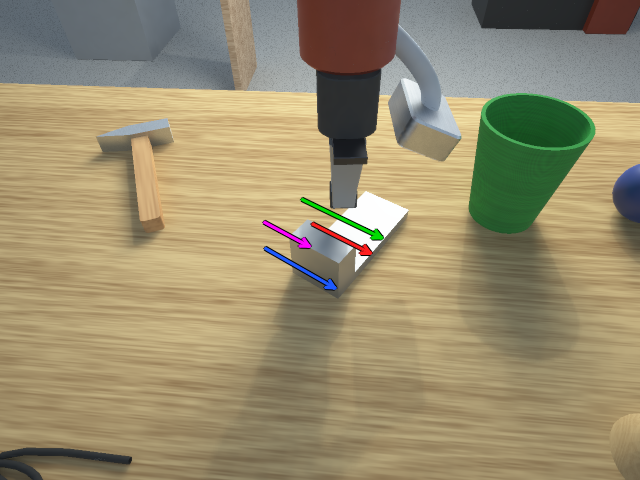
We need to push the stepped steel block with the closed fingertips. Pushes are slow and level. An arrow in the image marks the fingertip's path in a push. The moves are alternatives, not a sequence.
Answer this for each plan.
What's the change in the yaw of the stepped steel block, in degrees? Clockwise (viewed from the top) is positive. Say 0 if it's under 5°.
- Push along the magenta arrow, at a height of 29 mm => -18
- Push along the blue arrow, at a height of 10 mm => -43
